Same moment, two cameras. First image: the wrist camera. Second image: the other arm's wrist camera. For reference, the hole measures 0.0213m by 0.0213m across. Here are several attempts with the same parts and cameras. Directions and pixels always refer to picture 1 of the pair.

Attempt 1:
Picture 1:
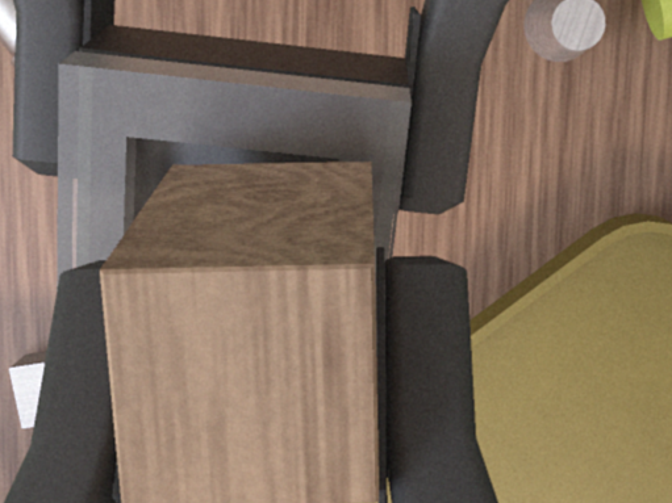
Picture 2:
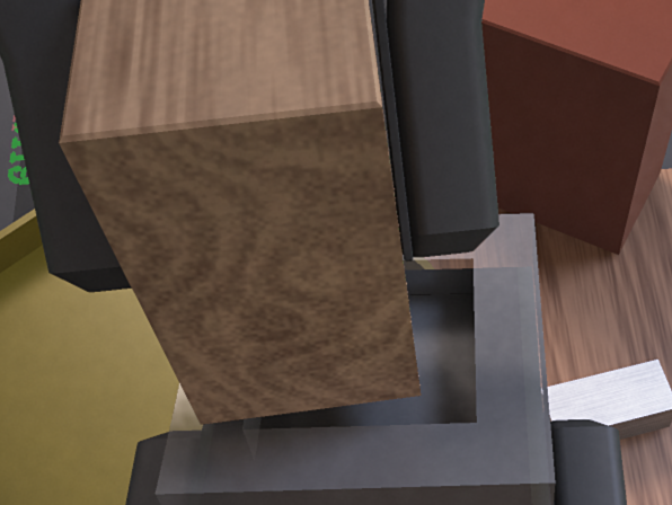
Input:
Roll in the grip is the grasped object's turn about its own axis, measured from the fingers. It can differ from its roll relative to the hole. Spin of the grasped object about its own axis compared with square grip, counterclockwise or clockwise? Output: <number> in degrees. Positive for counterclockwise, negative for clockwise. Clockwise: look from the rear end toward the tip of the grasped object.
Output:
0
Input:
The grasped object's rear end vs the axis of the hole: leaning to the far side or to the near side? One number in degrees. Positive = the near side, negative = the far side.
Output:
3
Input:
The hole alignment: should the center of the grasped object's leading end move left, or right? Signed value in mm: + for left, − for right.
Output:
5
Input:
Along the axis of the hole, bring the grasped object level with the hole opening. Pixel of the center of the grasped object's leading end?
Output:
(278, 248)
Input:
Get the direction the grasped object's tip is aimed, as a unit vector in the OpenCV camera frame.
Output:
[-0.07, -0.29, 0.96]
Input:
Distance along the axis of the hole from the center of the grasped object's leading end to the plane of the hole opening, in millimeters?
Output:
2 mm

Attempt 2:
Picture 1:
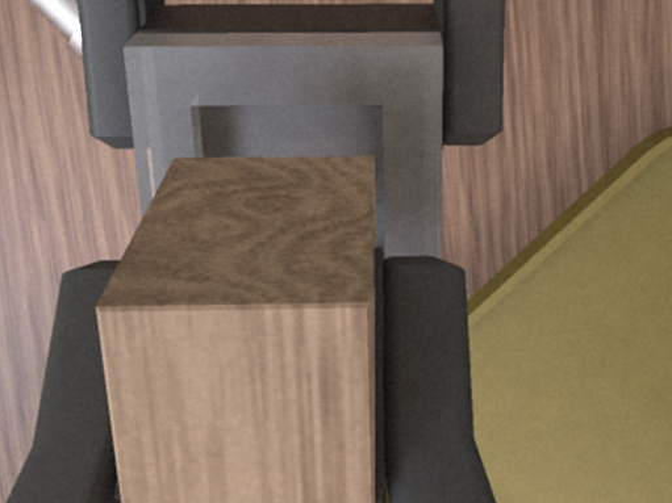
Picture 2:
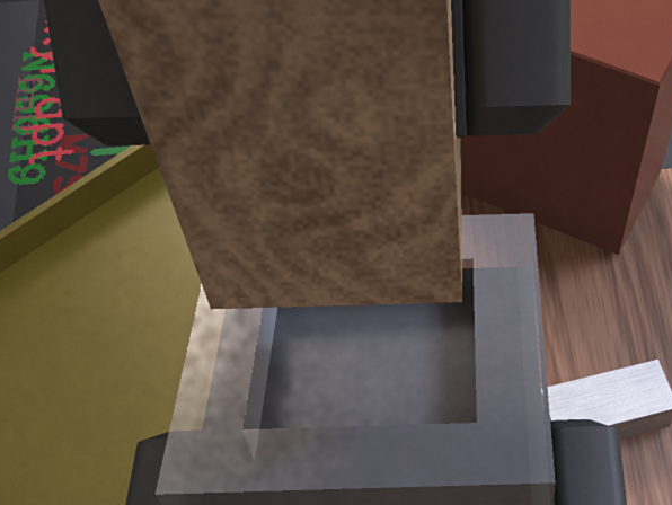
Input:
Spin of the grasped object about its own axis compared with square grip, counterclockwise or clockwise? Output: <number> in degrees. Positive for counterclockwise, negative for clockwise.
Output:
0
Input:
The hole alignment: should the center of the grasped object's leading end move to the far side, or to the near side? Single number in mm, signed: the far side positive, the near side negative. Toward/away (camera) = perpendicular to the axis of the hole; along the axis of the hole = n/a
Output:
0
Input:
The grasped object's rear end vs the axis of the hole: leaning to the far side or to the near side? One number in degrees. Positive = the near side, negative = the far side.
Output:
0
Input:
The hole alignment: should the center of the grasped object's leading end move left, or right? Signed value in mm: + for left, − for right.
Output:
0
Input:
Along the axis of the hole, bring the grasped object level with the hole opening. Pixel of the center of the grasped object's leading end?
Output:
(291, 193)
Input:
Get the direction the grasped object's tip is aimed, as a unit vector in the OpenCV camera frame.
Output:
[-0.04, -0.39, 0.92]
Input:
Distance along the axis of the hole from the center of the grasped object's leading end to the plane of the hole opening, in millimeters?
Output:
15 mm

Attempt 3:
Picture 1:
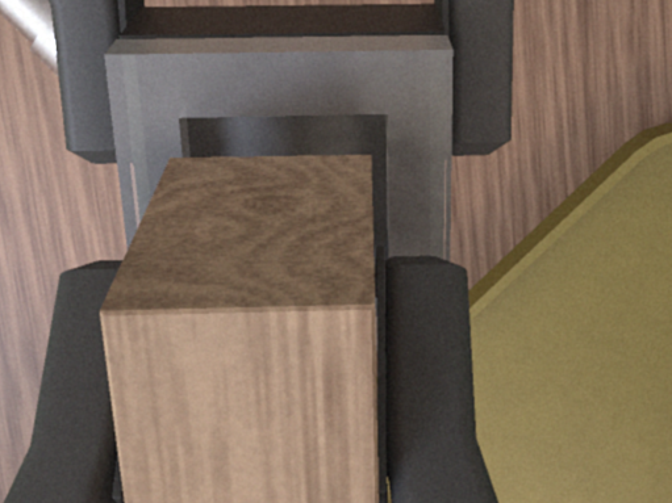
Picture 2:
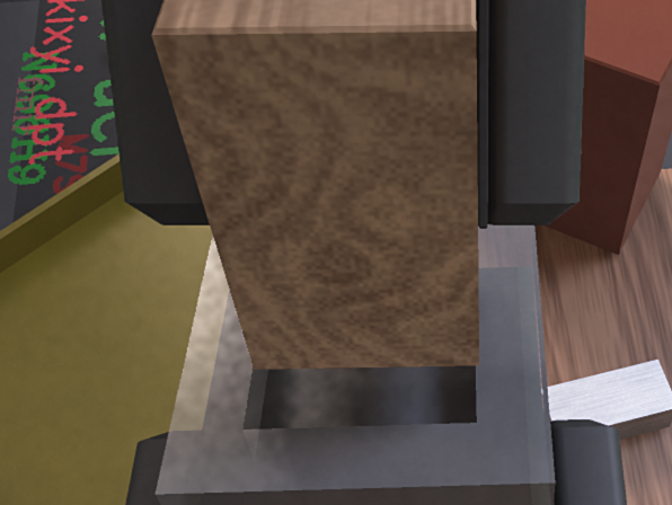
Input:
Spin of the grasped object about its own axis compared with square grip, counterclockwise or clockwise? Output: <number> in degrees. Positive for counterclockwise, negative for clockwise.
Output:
0
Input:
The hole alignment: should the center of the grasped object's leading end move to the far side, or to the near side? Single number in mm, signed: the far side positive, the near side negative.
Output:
-2
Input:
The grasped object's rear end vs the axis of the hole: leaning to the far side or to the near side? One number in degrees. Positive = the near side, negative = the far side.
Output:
0
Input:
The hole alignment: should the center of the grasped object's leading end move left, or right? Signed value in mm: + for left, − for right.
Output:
-1
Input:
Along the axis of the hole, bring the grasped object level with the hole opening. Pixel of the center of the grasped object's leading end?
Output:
(278, 226)
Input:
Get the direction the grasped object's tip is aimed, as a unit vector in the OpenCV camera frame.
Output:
[-0.07, -0.40, 0.91]
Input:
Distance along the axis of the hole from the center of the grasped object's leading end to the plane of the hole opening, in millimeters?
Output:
5 mm

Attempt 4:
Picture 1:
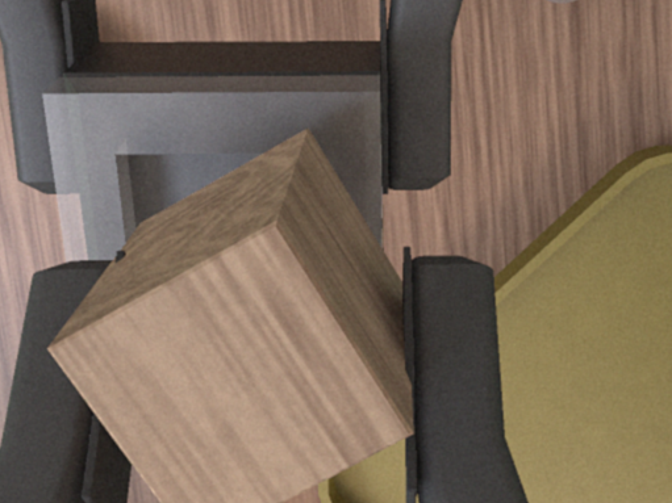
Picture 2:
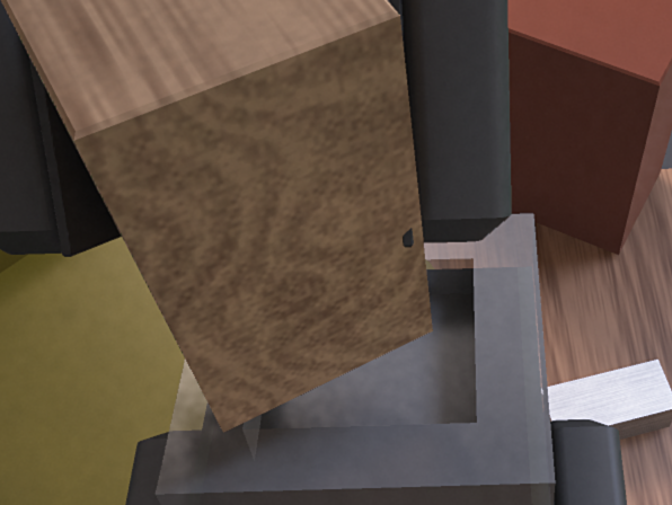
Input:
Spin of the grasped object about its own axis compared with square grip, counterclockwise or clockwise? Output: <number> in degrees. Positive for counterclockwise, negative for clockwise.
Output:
29
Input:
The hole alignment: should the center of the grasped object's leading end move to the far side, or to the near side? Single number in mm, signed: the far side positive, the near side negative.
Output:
4
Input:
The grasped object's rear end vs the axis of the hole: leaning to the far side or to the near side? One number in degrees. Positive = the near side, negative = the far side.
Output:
6
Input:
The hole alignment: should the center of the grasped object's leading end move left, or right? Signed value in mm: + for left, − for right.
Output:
6
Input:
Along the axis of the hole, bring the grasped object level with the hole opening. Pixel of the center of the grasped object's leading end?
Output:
(282, 227)
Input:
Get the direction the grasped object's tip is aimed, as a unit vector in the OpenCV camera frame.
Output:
[-0.04, -0.29, 0.96]
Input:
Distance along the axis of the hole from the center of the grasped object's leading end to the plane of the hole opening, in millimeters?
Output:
7 mm
